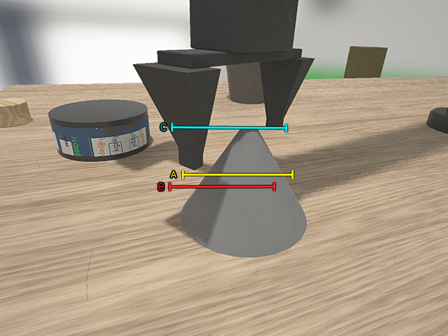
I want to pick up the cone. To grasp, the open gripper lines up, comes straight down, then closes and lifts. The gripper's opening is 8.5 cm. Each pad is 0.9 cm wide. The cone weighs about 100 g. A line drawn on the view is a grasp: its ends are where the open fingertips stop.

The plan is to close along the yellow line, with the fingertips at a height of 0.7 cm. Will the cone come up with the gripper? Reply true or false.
false
